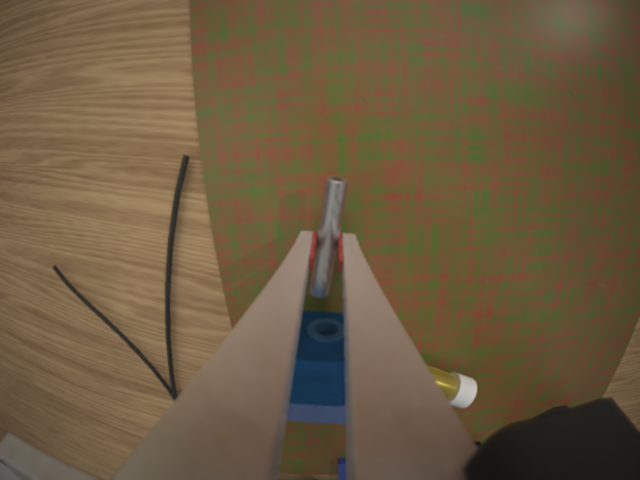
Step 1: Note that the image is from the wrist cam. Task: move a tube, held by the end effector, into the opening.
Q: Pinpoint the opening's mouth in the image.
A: (326, 328)

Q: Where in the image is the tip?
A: (319, 291)

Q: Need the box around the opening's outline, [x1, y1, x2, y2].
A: [315, 322, 338, 335]

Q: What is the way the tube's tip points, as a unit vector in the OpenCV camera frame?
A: [-0.14, 0.90, 0.42]

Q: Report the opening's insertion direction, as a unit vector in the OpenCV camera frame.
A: [-0.05, 0.94, 0.35]

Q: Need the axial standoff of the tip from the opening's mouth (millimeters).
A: 12.8

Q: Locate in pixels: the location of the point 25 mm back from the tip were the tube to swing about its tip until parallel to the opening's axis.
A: (321, 239)

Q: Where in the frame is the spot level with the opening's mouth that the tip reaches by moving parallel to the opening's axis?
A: (317, 315)

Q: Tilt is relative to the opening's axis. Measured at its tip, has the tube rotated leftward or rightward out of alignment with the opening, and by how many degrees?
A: Leftward, 5°

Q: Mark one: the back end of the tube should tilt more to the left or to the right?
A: left

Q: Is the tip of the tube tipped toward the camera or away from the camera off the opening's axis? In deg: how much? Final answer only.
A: 5 deg away

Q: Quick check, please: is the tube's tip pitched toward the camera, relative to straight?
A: No

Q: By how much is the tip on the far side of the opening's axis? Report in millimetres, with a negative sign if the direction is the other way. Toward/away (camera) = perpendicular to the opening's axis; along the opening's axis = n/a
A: 9.9

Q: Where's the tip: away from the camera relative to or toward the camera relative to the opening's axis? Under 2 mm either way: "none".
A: away
